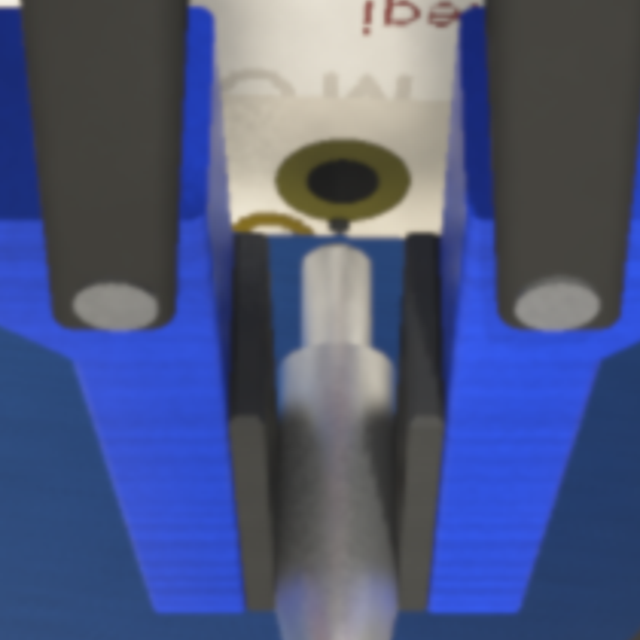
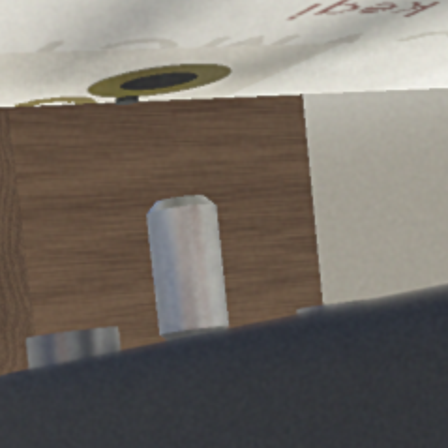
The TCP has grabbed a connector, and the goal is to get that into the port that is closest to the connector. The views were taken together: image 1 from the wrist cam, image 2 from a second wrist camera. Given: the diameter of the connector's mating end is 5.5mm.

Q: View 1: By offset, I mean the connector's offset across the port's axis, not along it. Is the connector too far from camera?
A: No

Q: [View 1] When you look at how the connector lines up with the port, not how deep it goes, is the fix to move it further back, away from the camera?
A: Yes
